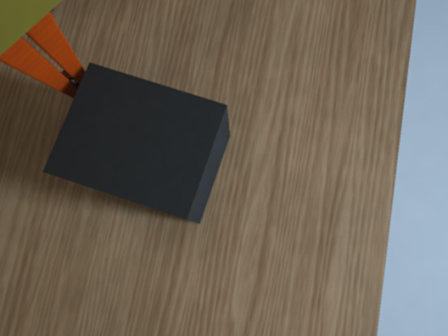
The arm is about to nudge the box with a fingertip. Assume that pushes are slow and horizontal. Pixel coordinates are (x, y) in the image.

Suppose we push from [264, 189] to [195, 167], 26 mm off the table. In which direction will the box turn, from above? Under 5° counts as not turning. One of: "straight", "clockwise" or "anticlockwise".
straight
